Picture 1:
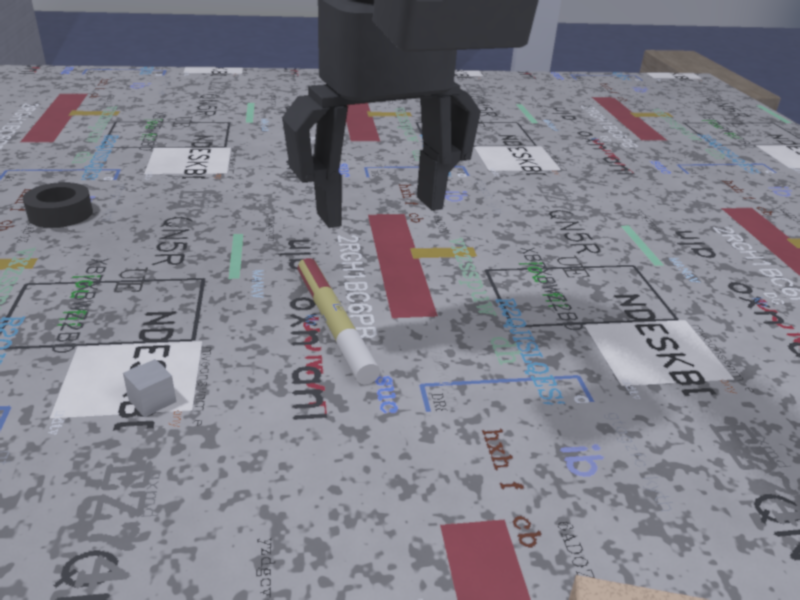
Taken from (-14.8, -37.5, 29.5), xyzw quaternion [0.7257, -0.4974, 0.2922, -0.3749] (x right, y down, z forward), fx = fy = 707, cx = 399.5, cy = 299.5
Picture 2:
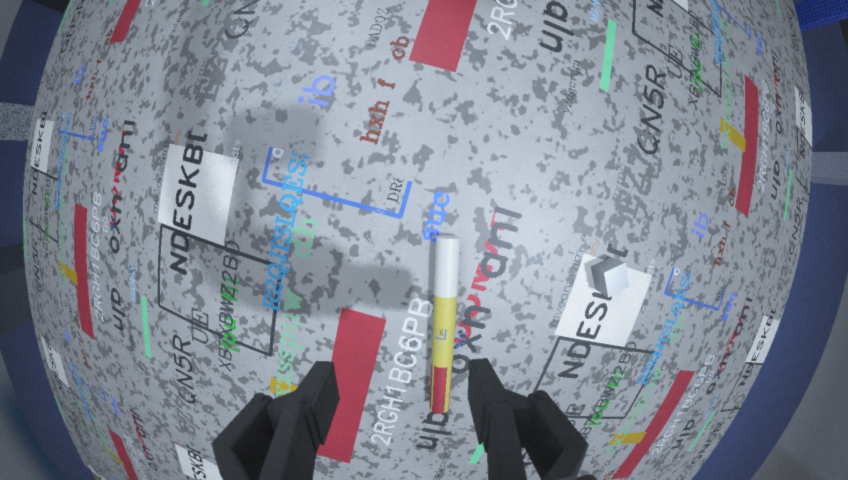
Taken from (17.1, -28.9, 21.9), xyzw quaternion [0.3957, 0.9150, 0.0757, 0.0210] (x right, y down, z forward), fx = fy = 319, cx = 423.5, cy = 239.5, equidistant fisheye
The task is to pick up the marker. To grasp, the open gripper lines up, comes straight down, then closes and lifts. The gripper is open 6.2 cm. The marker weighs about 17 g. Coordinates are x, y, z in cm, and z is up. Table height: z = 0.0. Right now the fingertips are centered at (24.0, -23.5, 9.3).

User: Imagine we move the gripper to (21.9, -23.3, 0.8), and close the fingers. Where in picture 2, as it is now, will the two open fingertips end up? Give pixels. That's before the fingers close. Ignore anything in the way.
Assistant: (384, 297) and (472, 294)

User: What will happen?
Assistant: It's held firmly, and lifts cleanly.

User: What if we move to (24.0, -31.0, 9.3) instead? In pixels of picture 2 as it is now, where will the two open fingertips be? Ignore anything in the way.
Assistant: (220, 274) and (342, 274)

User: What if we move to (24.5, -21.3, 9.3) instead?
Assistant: (366, 413) and (490, 408)

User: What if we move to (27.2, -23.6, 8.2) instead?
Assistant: (306, 401) and (419, 405)
